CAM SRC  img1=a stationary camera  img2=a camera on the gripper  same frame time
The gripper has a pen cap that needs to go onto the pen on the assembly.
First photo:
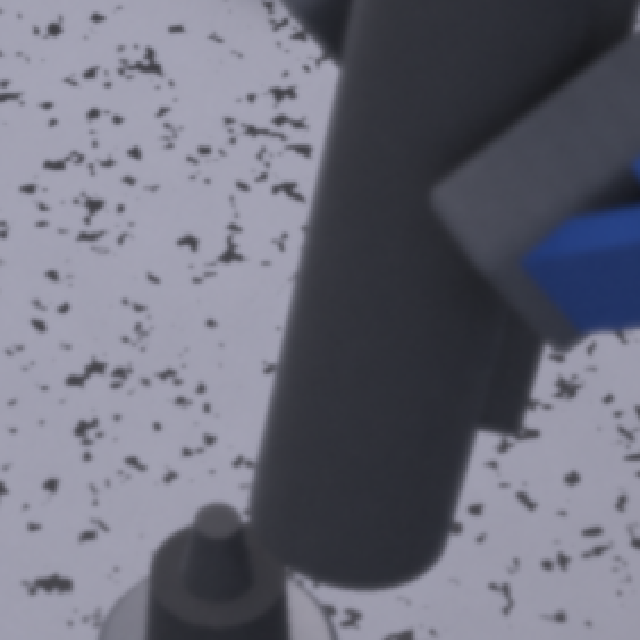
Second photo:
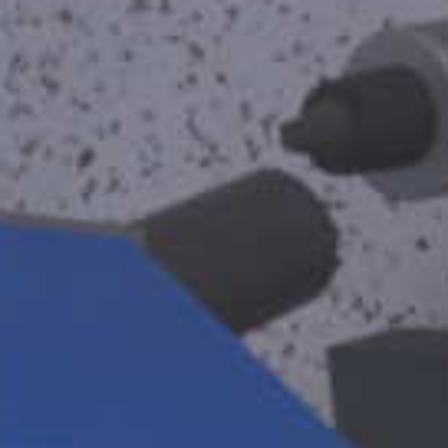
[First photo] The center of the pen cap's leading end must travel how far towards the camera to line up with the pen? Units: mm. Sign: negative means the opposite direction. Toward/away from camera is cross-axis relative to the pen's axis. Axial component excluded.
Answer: -2.0
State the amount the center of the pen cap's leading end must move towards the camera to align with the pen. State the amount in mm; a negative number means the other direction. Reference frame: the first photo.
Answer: -2.0
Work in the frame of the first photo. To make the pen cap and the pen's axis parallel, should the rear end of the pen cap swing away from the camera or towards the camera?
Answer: towards
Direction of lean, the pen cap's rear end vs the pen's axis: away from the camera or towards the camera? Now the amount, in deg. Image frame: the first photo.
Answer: 5° away
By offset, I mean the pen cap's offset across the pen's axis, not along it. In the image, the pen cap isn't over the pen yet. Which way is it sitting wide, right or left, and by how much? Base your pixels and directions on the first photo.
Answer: Right, 8.0 mm
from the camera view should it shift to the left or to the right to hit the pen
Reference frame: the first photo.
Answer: to the left
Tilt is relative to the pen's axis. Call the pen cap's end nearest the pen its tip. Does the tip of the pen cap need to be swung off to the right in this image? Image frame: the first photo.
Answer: Yes.
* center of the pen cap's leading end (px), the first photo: (348, 519)
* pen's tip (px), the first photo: (217, 520)
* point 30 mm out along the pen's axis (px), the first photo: (217, 175)
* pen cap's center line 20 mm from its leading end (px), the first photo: (406, 277)
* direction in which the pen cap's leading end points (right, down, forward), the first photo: [-0.15, 0.72, 0.68]
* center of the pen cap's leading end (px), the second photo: (281, 237)
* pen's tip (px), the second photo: (291, 137)
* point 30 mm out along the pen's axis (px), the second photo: (9, 193)
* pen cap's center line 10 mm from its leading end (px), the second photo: (205, 271)
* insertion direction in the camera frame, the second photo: [0.82, -0.20, 0.53]
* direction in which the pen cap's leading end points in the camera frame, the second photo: [0.73, -0.31, 0.60]
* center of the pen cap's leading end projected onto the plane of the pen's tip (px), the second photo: (303, 231)
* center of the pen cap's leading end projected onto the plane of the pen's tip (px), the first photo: (347, 547)
